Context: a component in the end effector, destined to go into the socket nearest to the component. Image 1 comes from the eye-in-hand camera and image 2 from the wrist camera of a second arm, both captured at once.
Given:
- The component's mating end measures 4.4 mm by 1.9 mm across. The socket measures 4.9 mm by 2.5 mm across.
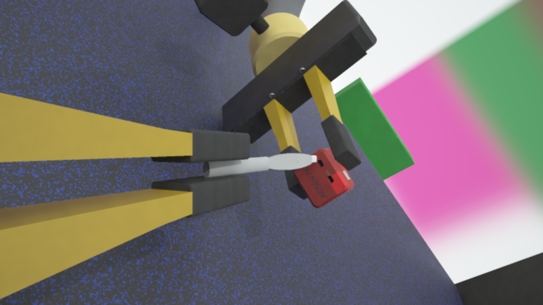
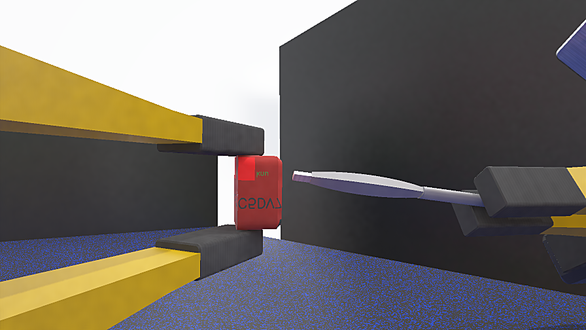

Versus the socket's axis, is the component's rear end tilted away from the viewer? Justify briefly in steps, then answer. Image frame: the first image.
Tip at (315, 158)
50 mm back along its center line: (268, 163)
If it were straight, that would be at (280, 162)
The difference has a component of 12.9 px away from the viewer
At about 1.87 px/mm, that's 12.9 / 1.87 = 6.9 mm
Its rear end leans asin(6.9 / 50) = 8° that way, so its tip points toward the viewer
Final answer: Yes
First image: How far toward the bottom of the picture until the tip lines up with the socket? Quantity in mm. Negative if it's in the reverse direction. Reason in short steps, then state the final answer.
Tip at (315, 158), socket at (320, 163)
Gap along the axis ≈ 4.8 mm
Pushed straight in, it lands at (317, 158)
Its miss has a component of 4.8 px toward the top of the picture
Scale that way ≈ 1.61 px/mm
Offset = 4.8 / 1.61 = 3.0 mm
Final answer: 3.0
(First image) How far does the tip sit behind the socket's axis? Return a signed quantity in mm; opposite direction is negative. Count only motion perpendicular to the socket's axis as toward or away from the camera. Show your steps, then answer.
The first image: tip at (315, 158), socket at (320, 163)
The second image: tip at (293, 175), socket at (279, 174)
Let g be the gap along the axis, d the offset away from the first image's camera, and s the offset downward in the first image
s ≈ -3.0 mm
In the first image it looks 2.9 mm out along the axis: 0.31 g + 0.95 d + 0.02 s = 2.9
In the second image it looks 5.2 mm out along the axis: 0.99 g + 0.07 d - 0.15 s = 5.2
Solving: g = 4.7 mm, d = 1.6 mm
Final answer: 1.6
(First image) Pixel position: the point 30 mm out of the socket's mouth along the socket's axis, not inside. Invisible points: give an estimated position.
(303, 165)
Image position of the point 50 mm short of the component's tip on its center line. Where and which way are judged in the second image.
(417, 192)
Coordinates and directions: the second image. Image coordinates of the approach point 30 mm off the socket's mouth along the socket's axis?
(353, 175)
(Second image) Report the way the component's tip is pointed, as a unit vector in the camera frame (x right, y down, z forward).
[-0.98, -0.14, -0.15]
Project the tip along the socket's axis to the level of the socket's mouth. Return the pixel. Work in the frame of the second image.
(280, 175)
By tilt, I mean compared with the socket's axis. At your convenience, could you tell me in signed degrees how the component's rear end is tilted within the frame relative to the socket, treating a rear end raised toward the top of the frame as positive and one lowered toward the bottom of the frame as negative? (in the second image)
-7°
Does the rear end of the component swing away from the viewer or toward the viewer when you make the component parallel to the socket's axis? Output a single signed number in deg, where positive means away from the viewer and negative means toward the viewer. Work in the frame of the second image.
4
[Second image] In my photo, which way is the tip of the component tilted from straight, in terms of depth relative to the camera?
Away from the camera
